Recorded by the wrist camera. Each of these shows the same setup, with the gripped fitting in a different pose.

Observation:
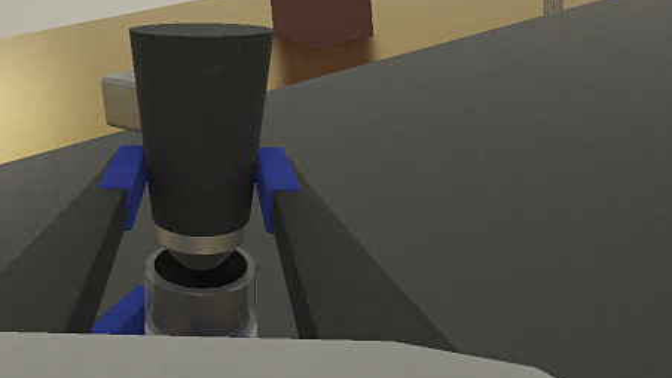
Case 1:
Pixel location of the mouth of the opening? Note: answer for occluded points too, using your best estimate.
(200, 263)

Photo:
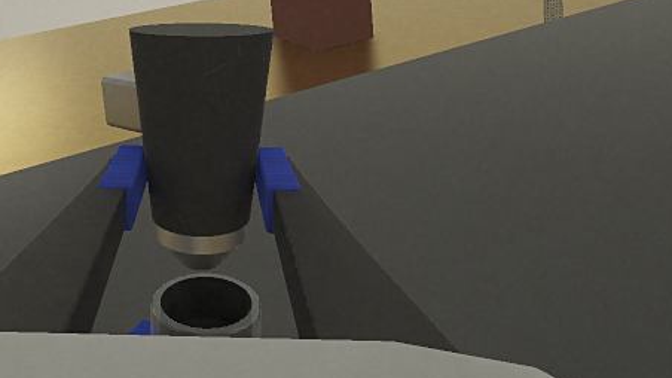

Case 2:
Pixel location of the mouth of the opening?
(206, 300)

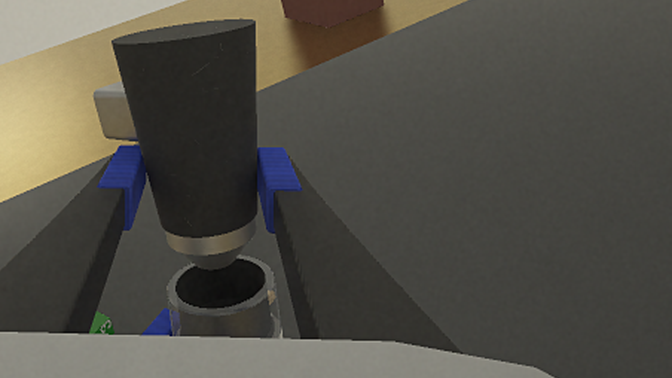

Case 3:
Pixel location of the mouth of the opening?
(220, 281)

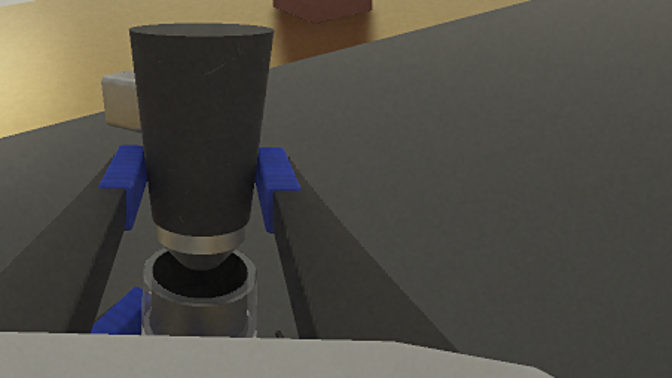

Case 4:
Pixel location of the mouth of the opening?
(200, 269)

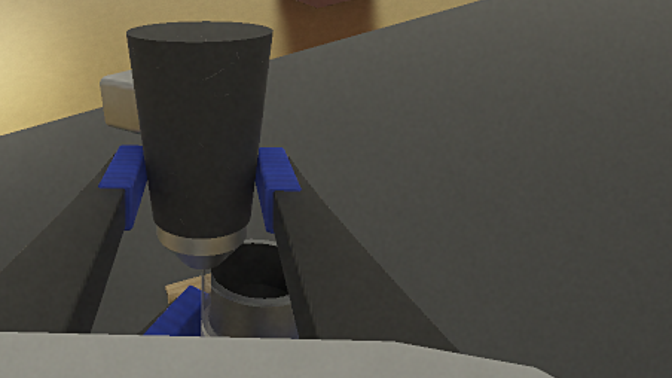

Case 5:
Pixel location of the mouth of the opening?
(258, 268)

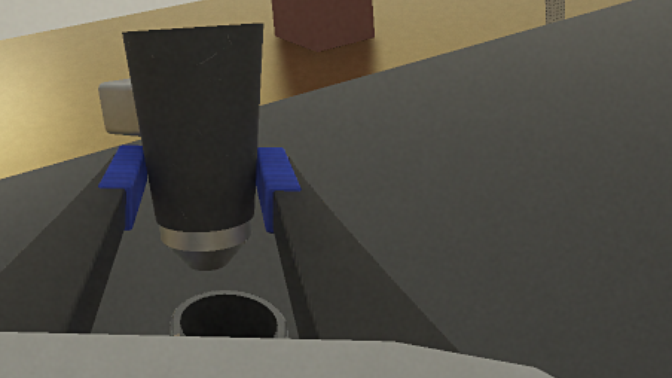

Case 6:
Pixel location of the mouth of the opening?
(228, 321)

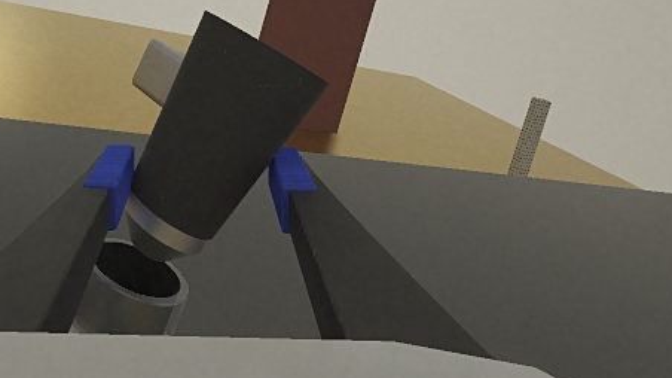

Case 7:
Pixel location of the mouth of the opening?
(136, 267)

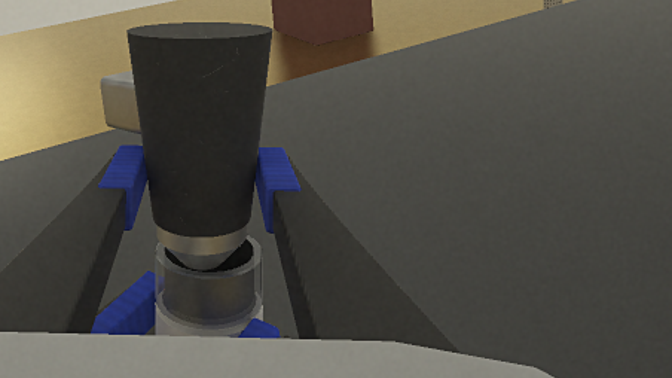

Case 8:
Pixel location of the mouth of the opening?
(208, 248)
